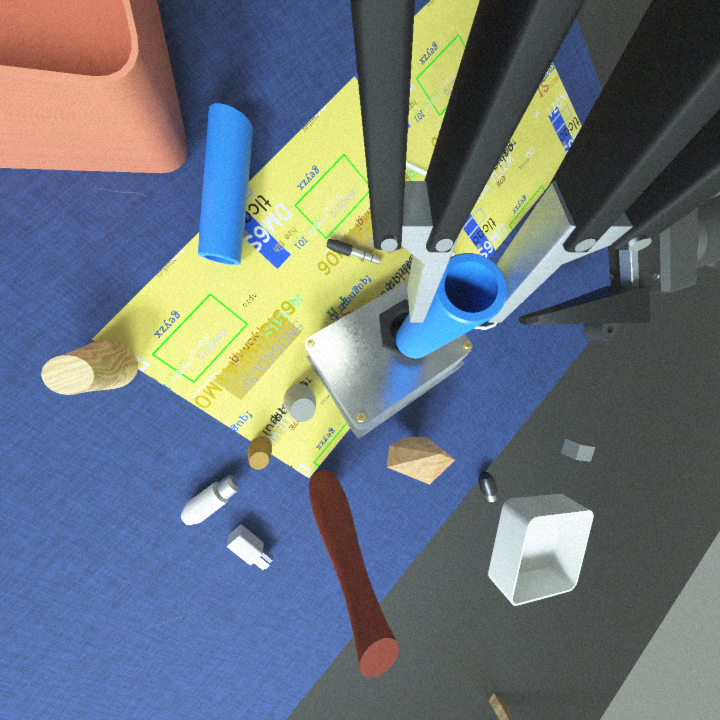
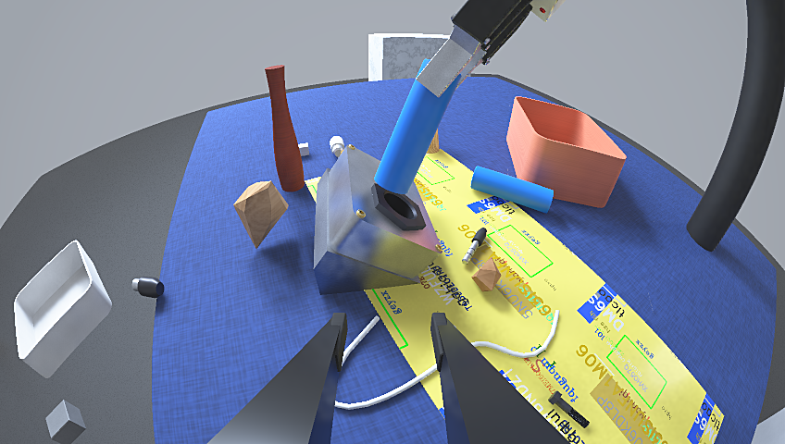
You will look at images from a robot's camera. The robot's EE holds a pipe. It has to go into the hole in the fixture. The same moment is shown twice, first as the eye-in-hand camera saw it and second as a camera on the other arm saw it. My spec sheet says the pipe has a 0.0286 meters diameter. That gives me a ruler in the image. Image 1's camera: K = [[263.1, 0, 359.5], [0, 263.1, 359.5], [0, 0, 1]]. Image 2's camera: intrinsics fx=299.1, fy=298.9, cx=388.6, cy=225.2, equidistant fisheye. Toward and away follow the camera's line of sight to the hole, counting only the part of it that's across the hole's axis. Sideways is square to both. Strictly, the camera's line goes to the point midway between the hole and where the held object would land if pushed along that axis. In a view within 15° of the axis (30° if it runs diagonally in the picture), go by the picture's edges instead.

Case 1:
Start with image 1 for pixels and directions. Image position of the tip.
[414, 339]
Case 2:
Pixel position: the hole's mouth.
[409, 326]
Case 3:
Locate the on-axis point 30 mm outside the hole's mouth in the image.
[417, 305]
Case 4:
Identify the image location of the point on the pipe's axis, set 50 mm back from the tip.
[434, 320]
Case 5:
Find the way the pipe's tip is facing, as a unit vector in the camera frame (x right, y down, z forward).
[-0.01, 0.13, 0.99]
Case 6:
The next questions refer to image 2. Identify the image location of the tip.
[391, 184]
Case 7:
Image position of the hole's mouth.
[400, 204]
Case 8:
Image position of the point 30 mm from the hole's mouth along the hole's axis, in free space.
[424, 176]
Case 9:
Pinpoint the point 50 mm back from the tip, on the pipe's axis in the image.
[417, 125]
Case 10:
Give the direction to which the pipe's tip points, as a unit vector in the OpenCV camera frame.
[-0.37, 0.81, 0.46]
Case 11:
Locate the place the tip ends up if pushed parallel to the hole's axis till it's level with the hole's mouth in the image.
[385, 192]
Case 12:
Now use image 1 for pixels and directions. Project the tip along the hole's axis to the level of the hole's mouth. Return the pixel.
[412, 344]
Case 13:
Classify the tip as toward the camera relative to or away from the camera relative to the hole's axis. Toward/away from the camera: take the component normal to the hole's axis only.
toward
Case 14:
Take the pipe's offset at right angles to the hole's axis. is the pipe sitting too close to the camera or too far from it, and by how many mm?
too close to the camera, 13.3 mm
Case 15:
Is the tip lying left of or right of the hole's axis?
right
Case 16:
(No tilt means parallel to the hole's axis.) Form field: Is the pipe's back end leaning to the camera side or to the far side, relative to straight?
The back end leans 13° to the camera side.
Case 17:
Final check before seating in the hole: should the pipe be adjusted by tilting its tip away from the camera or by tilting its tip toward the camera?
It should be adjusted by tilting its tip 13° toward the camera.
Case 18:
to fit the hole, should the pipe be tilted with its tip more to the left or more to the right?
right
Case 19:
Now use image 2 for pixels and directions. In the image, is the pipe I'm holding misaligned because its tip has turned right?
Yes
